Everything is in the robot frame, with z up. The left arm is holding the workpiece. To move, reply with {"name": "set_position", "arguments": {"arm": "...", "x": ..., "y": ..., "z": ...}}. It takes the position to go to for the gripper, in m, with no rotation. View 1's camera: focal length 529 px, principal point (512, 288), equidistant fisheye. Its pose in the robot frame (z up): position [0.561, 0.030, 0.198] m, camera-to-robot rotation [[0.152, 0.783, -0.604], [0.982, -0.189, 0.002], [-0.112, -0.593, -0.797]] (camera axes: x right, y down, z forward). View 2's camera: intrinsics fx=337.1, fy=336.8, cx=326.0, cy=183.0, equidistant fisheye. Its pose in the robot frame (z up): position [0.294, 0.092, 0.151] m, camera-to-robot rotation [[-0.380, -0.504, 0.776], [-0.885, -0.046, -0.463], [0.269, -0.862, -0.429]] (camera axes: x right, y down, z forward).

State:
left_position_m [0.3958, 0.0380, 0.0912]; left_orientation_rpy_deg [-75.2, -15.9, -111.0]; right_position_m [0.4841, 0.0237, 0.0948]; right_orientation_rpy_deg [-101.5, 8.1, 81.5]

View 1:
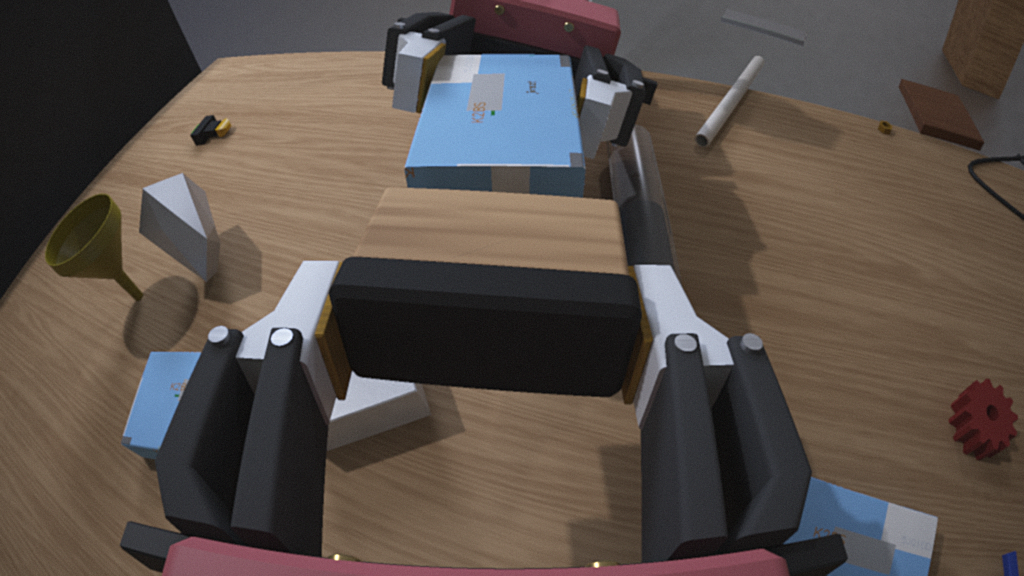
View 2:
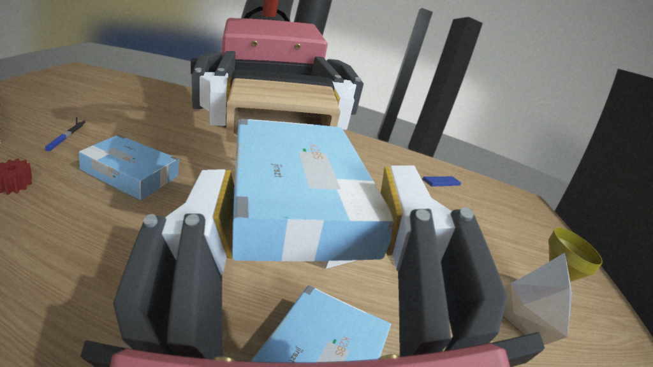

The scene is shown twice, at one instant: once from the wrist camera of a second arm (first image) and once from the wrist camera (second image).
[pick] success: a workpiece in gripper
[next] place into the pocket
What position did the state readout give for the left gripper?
[0.3958, 0.0380, 0.0912]
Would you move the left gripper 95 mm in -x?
{"name": "set_position", "arguments": {"arm": "left", "x": 0.3008, "y": 0.0380, "z": 0.0912}}
